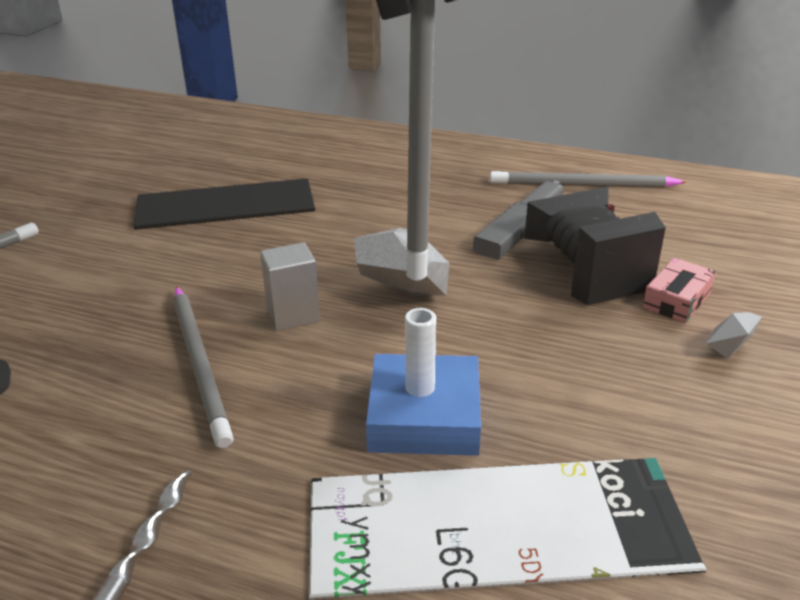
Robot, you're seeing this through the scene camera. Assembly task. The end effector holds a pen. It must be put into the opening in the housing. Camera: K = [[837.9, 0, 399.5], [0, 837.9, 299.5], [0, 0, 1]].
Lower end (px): (416, 276)
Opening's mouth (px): (420, 316)
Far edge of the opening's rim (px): (420, 309)
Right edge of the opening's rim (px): (431, 316)
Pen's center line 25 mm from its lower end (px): (418, 212)
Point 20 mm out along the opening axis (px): (420, 270)
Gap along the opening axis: 20.9 mm
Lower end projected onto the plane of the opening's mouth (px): (416, 324)
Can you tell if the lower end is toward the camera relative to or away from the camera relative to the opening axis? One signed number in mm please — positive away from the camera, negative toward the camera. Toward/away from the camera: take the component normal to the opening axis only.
-5.3
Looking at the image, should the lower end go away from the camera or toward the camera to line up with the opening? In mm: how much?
5.3 mm away
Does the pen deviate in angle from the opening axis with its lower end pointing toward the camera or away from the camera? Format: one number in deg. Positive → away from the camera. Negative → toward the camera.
-3
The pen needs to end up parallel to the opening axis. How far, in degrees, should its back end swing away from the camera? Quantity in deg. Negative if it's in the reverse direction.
-3
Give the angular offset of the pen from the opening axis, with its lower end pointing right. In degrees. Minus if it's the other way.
-1
